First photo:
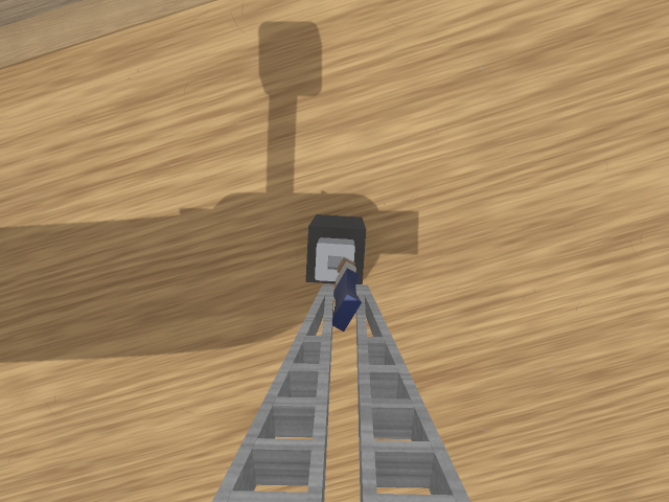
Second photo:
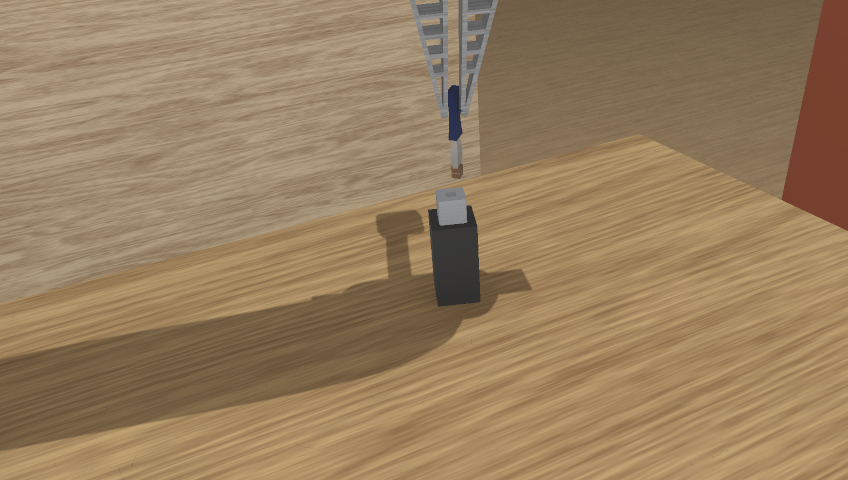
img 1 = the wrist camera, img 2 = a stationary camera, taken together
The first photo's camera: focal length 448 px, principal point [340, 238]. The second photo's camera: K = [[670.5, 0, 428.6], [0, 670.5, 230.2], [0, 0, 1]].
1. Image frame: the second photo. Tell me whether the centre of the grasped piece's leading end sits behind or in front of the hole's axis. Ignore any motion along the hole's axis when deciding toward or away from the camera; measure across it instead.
Behind
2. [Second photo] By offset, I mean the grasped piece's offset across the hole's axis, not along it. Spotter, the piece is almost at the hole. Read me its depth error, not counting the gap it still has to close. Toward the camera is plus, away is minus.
-2.2 mm
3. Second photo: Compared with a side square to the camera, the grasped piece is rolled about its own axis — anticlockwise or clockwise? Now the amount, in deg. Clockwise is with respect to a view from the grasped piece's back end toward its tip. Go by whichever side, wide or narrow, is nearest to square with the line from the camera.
Can't tell exactly from this view: probably between 65.0° clockwise and 13.0° clockwise. A closer look or another angle would help.
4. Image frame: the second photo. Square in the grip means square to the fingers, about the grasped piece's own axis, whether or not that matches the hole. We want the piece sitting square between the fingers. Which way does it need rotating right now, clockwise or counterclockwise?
It needs rotating counterclockwise, by 28.9°.
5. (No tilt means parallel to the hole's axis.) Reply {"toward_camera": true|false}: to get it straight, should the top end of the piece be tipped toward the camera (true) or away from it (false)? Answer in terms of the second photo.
{"toward_camera": false}
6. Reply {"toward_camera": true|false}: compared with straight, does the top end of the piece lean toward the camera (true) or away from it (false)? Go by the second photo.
{"toward_camera": true}
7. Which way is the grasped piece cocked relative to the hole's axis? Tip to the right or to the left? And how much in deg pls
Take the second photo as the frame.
0.5° left
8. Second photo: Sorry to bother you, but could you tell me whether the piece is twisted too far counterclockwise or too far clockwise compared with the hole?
Clockwise
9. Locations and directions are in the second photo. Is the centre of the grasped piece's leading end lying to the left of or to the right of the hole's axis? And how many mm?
4.7 mm right
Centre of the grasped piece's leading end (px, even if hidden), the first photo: [345, 264]
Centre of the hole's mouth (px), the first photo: [334, 262]
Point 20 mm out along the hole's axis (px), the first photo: [333, 273]
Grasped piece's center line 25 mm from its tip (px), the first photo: [345, 282]
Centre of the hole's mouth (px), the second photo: [450, 194]
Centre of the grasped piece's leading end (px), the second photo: [457, 176]
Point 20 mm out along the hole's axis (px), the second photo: [448, 164]
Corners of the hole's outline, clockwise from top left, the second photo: [445, 192], [455, 191], [456, 196], [446, 197]
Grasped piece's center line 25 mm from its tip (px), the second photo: [455, 138]
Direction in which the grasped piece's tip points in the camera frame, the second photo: [0.06, 0.84, 0.54]
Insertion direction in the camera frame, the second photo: [0.07, 0.87, 0.49]
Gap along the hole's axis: 10.6 mm
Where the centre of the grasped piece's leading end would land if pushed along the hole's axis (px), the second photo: [458, 192]
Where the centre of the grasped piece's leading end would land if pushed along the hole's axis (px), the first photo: [345, 259]
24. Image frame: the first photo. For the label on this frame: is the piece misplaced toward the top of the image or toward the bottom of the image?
Top
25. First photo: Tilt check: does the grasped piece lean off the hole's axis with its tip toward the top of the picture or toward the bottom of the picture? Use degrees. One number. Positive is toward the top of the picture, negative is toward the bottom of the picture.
3.4
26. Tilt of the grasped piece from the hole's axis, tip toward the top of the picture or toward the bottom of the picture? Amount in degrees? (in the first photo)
3.4° up
